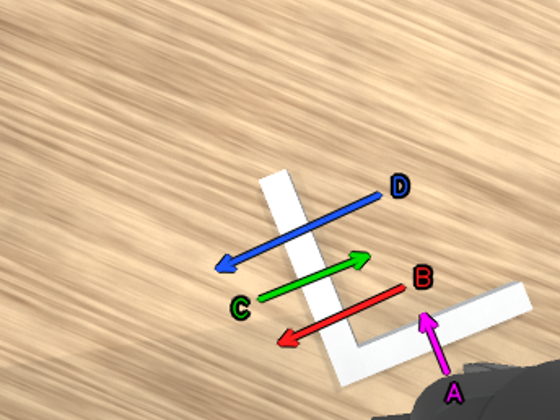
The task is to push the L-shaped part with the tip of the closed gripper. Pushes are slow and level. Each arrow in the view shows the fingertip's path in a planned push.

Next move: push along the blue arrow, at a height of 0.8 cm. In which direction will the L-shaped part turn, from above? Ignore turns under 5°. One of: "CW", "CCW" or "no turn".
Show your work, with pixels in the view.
The push goes from (378, 195) to (219, 268).
In the view, it goes mostly left.
The center of mass is at (371, 299).
The push's line passes above the center of mass.
Pushing left, above the center of mass, turns it counterclockwise.
Answer: CCW
